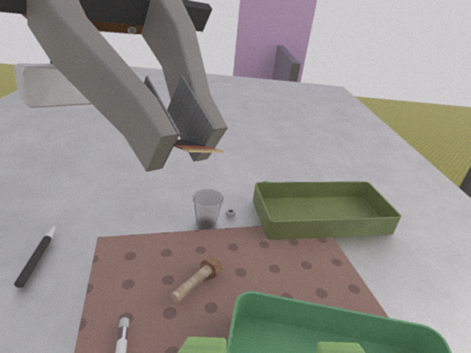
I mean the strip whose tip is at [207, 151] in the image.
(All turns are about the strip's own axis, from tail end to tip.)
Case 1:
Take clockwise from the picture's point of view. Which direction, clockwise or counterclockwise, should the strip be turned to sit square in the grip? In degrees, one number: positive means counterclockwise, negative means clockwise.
+10

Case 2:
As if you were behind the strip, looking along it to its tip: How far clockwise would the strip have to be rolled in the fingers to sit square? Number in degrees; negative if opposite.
+10

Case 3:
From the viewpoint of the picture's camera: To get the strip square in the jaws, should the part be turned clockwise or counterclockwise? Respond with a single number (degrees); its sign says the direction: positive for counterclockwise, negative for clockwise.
+10
